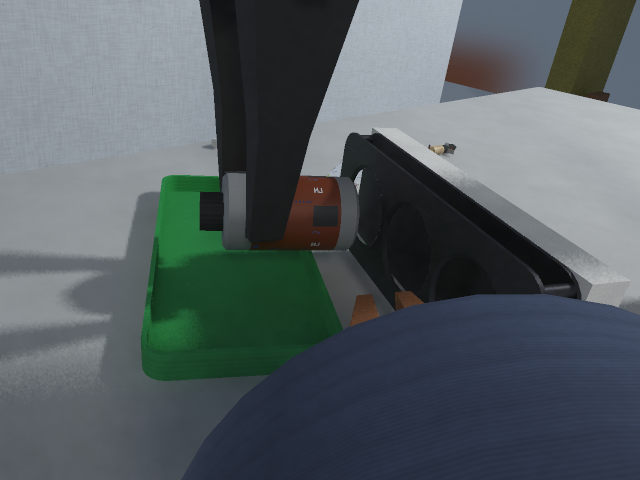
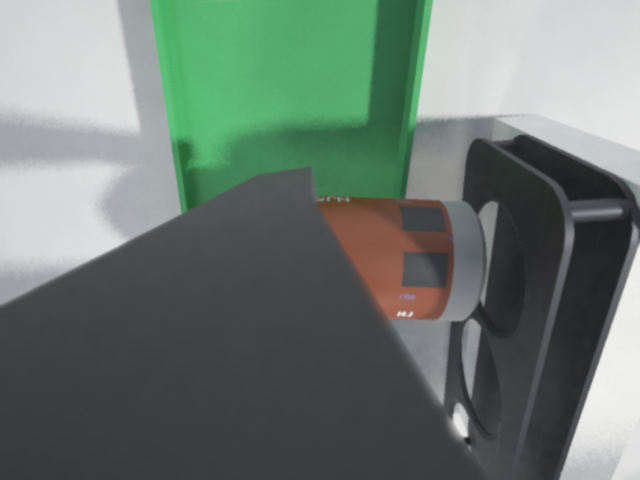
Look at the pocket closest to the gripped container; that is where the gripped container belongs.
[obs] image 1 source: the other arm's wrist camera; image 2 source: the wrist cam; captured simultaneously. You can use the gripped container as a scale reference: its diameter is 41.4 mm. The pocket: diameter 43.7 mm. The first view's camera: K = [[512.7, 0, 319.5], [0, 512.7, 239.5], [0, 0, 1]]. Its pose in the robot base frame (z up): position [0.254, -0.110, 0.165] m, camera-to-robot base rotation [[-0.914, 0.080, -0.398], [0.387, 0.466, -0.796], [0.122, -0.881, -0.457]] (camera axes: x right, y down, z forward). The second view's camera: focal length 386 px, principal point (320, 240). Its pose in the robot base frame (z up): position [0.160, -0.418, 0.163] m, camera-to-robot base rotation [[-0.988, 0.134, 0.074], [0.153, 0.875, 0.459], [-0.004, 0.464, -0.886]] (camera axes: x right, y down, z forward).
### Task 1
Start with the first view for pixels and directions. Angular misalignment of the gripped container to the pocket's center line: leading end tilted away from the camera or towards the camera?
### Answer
towards
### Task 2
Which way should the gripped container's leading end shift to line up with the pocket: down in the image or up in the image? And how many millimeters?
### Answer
3.8 mm up
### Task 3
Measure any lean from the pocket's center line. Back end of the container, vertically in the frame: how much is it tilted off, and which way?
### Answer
2.7°, up
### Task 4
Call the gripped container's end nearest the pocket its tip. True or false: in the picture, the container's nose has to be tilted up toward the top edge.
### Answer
True
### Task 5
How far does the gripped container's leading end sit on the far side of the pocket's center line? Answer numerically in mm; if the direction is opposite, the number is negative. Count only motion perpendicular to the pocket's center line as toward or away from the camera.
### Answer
2.0
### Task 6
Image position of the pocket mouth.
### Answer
(363, 206)
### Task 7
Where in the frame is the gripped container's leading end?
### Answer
(349, 213)
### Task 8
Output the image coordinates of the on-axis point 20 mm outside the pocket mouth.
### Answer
(330, 207)
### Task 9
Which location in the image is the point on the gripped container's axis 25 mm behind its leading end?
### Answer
(306, 213)
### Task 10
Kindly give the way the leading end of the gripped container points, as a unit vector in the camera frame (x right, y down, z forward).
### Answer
[0.97, 0.00, 0.24]
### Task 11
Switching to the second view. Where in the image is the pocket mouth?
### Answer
(490, 266)
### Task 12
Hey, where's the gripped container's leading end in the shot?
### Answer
(463, 260)
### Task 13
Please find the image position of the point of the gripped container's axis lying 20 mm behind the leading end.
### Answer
(406, 258)
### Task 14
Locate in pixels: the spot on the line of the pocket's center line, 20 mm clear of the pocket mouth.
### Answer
(431, 270)
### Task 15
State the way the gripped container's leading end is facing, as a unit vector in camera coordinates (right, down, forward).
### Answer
[1.00, 0.04, 0.01]
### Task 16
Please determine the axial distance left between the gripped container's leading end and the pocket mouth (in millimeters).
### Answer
7.8
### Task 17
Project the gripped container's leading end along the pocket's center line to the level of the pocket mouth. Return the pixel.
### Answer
(485, 259)
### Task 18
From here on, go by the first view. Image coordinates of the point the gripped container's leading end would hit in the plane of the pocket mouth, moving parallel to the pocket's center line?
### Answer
(361, 213)
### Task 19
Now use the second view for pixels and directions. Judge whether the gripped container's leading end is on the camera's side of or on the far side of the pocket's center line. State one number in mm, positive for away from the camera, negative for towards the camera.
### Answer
3.5
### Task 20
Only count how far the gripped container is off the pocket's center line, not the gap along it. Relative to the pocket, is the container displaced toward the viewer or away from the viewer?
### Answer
Away from the viewer
